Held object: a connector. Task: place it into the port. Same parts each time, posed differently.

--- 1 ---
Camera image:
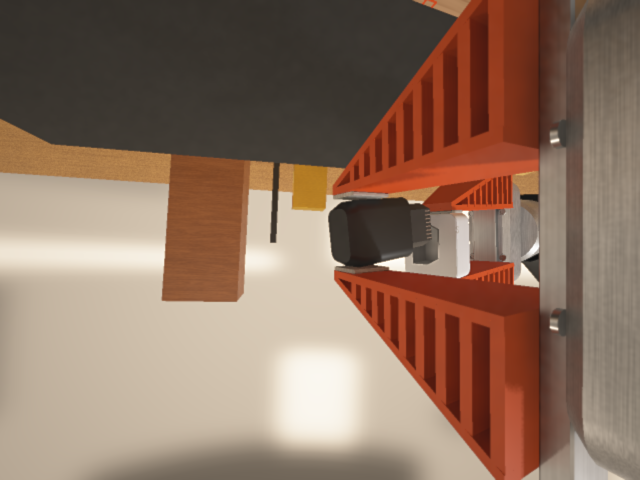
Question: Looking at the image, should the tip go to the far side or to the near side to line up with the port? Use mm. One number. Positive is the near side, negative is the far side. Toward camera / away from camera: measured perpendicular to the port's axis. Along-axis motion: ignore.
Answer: -5.3
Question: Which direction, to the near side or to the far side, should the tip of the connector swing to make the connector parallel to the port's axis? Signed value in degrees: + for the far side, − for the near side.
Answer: 11

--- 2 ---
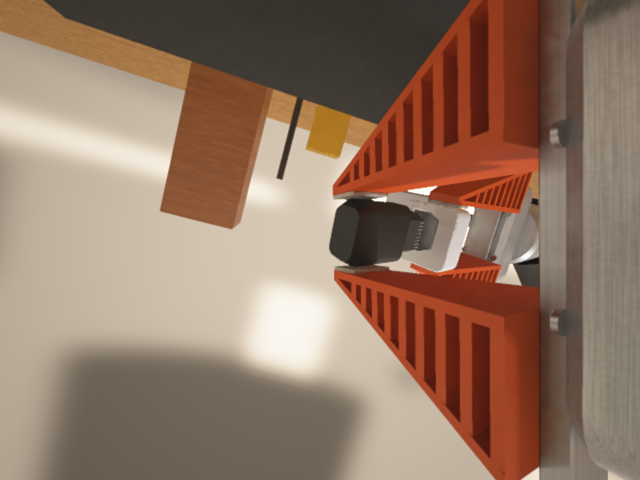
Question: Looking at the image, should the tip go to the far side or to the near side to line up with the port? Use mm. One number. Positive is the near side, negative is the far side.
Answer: -0.1
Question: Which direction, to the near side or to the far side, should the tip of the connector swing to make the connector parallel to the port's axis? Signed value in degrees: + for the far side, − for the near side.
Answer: 0

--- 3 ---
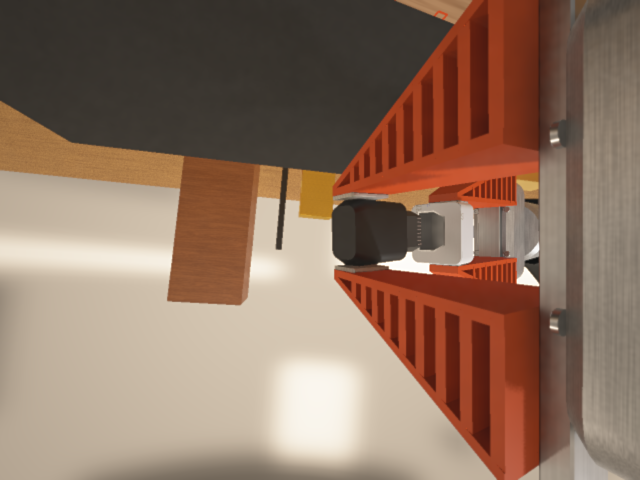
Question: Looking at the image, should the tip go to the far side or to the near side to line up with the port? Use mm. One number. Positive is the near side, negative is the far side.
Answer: 0.0
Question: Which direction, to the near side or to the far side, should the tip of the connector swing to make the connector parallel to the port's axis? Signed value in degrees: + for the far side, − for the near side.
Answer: 0

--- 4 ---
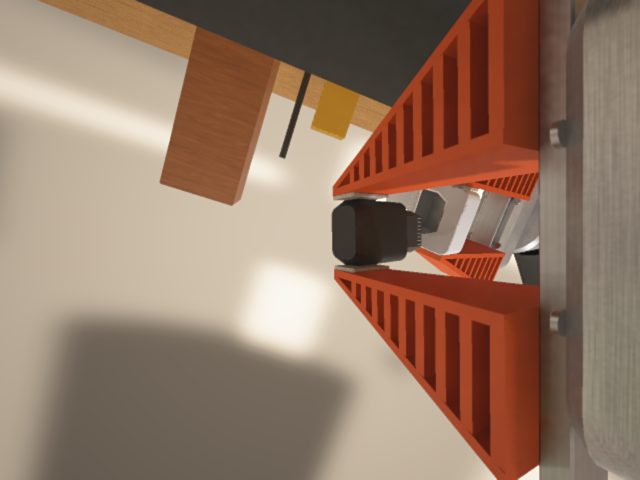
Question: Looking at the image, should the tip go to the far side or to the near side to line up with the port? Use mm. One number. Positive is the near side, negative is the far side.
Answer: 4.9
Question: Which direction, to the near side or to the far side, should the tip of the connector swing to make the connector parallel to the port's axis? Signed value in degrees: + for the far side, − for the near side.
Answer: 0

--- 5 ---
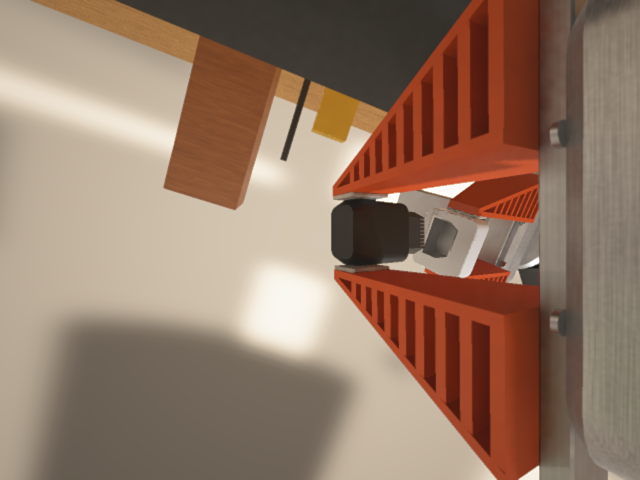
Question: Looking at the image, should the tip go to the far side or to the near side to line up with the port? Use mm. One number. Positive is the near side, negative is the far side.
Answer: 2.4
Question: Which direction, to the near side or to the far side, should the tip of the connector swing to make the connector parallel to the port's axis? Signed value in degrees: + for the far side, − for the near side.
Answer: 3

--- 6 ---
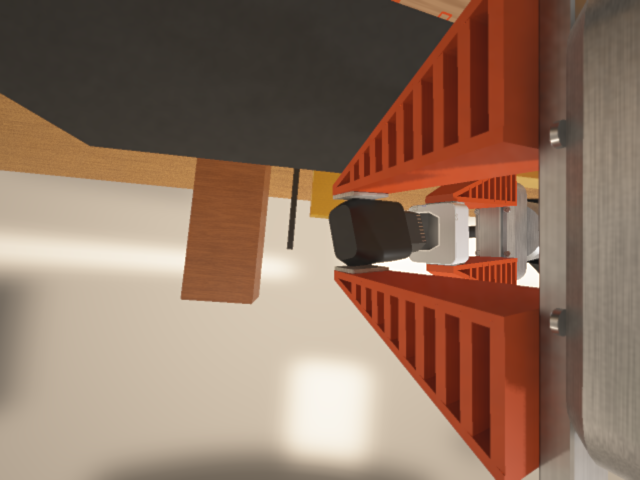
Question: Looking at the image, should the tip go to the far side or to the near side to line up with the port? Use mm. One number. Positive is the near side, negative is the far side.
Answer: -6.3
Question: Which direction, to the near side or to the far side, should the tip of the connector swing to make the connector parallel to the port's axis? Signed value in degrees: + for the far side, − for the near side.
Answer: 0

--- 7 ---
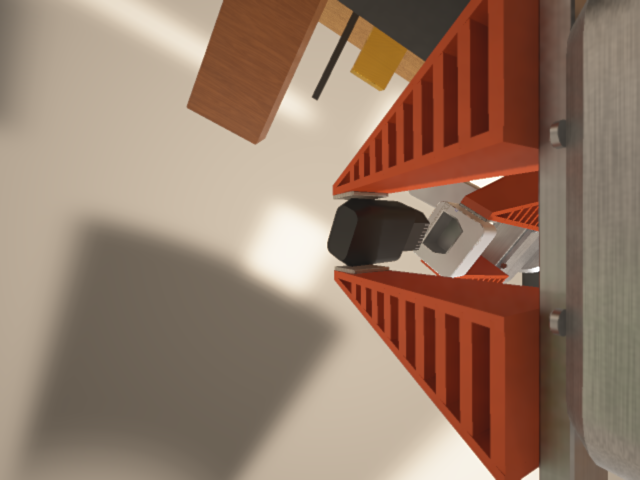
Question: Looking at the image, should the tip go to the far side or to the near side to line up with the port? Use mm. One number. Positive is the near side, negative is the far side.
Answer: 4.4
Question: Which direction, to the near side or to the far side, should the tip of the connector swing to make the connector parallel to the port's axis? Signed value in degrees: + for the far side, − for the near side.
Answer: 1

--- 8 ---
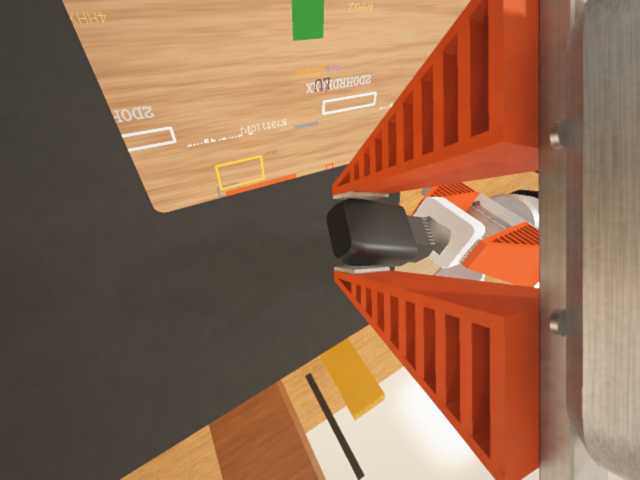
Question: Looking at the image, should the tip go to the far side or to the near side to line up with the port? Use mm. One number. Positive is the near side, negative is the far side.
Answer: -6.9
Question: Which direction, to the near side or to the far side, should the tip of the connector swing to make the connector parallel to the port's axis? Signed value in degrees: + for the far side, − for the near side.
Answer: 11
